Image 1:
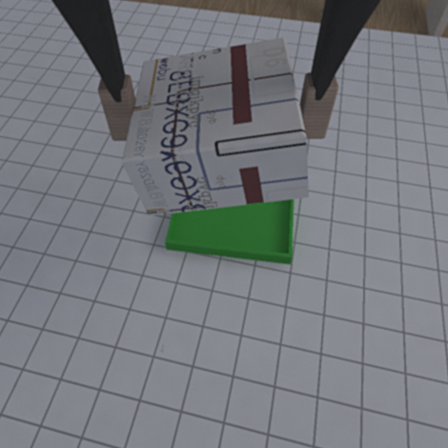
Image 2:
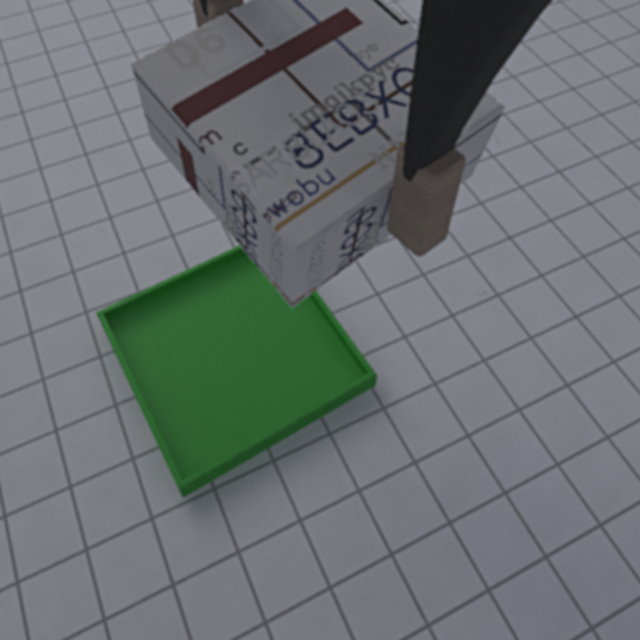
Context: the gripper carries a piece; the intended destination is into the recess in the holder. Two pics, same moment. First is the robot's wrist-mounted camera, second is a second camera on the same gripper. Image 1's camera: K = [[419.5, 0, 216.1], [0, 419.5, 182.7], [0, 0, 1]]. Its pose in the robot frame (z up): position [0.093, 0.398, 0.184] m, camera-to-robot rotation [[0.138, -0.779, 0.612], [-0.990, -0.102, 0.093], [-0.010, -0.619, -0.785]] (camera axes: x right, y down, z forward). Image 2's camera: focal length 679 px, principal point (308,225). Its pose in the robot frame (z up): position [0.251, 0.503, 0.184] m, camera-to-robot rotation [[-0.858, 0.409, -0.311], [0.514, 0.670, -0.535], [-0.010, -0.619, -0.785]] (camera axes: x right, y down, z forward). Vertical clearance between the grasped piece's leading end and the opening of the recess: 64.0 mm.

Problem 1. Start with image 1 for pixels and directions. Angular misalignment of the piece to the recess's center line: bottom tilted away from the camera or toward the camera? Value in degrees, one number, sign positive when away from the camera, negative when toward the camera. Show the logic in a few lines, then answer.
Bottom at (225,152)
20 mm back along its center line: (215,108)
If it were straight, that would be at (226,110)
The difference has a component of 2.4 px away from the camera
At about 2.07 px/mm, that's 2.4 / 2.07 = 1.2 mm
Its upper end leans asin(1.2 / 20) = 3° that way, so its bottom points toward the camera
Answer: -3
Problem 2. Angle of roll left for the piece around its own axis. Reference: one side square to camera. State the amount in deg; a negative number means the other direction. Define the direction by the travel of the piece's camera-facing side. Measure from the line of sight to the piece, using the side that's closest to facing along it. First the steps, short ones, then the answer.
Across its bottom, its midline runs from (159,161) to (296,142)
Square to the camera, that would run from (158,168) to (293,135)
So it's rolled about 9° left
Answer: 9
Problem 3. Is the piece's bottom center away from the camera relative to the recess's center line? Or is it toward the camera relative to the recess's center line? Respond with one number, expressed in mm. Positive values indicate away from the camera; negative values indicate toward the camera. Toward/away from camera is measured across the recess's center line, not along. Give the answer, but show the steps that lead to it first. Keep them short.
Image 1: bottom at (225,152), recess at (234,198)
Image 2: bottom at (310,159), recess at (231,342)
Let g be the gap along the axis, d the offset away from image 1's camera, and s the offset to the right in image 1
s ≈ -4.4 mm
In image 1 it looks 16.6 mm out along the axis: 0.59 g + 0.81 d + 0.01 s = 16.6
In image 2 it looks 36.4 mm out along the axis: 0.49 g - 0.33 d + 0.81 s = 36.4
Solving: g = 64.0 mm, d = -26.1 mm
Answer: -26.1
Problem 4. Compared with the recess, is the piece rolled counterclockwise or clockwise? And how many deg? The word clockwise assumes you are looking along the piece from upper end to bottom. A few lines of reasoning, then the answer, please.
Across its bottom, its midline runs from (159,161) to (296,142)
Matched to the recess, that would run from (160,154) to (296,149)
So it's rolled about 8° counterclockwise
Answer: counterclockwise, 8 degrees
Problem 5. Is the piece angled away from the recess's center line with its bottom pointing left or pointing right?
right
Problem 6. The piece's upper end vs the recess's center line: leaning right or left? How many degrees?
left, 10 degrees
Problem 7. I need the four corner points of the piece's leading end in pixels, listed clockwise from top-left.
(164,117), (288,99), (305,197), (151,215)
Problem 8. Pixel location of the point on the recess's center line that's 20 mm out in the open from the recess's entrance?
(235,173)
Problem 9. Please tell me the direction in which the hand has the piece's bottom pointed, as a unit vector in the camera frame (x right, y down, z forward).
[0.19, 0.66, 0.73]
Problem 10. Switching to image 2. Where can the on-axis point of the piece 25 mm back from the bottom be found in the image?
(317,88)
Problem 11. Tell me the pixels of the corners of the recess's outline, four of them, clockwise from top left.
(102,313), (270,234), (368,372), (182,479)
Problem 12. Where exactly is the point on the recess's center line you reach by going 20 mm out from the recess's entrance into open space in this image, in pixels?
(224,306)
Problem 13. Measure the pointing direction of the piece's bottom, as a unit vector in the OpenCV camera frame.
[-0.05, 0.47, 0.88]
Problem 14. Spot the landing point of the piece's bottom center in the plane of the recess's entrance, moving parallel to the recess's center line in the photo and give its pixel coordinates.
(312,306)
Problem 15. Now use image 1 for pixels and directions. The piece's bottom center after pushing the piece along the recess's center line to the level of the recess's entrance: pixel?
(224,241)
